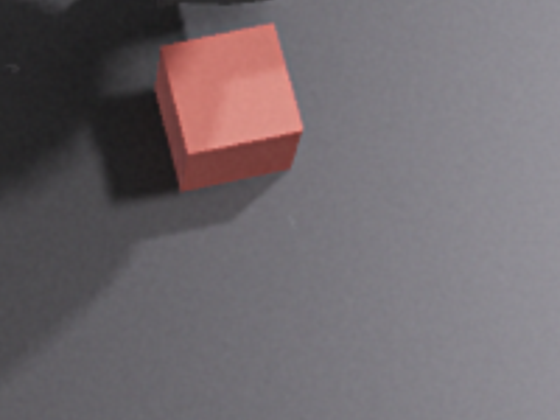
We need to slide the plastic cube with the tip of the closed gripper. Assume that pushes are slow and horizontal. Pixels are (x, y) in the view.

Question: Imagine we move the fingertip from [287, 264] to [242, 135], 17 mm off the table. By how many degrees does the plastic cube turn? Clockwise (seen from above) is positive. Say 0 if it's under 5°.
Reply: 0
